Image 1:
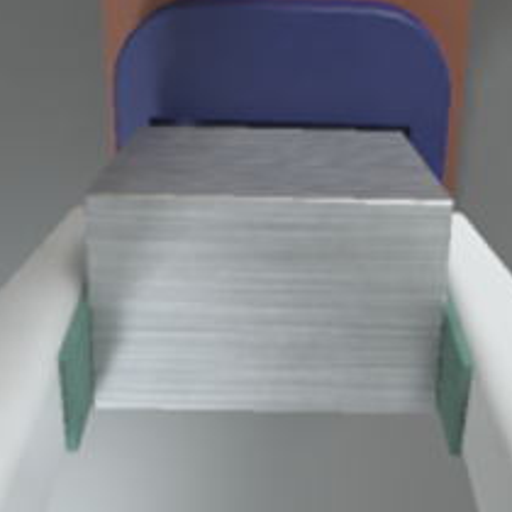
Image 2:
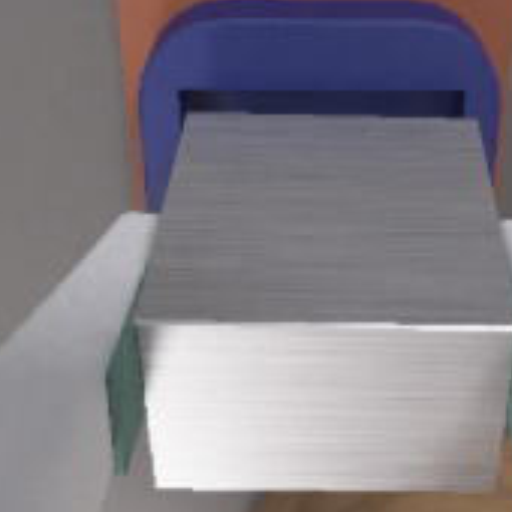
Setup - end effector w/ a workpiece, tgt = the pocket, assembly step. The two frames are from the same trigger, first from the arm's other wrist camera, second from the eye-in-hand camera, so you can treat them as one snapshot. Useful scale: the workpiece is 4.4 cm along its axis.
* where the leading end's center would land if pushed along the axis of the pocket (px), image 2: (330, 177)
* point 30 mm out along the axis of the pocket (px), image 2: (330, 282)
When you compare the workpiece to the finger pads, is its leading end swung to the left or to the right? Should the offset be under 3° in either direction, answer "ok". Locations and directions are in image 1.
ok
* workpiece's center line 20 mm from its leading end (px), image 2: (329, 278)
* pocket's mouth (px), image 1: (278, 201)
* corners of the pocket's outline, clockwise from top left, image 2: (177, 89), (465, 90), (451, 251), (188, 253)
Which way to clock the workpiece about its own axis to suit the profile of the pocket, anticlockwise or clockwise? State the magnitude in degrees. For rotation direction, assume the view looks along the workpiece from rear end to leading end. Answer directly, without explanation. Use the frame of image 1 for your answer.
0°
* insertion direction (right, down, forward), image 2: [-0.07, -0.51, 0.86]
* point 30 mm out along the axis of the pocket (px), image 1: (267, 280)
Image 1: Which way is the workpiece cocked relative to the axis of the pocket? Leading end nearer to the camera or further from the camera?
further
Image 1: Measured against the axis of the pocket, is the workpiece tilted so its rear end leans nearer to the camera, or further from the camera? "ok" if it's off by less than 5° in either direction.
nearer
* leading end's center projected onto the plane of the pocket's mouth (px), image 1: (271, 198)
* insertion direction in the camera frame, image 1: [0.03, -0.39, 0.92]
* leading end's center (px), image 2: (331, 192)
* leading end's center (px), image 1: (269, 209)
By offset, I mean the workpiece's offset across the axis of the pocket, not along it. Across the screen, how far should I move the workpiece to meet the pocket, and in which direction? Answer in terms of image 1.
1 mm to the right
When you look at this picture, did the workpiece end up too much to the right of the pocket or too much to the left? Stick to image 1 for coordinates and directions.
left
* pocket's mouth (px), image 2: (322, 174)
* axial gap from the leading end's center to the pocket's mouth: 5 mm
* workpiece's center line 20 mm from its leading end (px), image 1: (268, 246)
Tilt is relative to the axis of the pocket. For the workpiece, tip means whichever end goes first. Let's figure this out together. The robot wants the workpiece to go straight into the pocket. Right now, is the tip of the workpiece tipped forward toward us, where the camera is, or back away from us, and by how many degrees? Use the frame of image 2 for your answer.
Forward toward us, 6 degrees.
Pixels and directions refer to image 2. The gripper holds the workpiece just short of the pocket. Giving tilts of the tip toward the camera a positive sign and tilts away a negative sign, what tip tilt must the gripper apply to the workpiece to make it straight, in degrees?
-6°
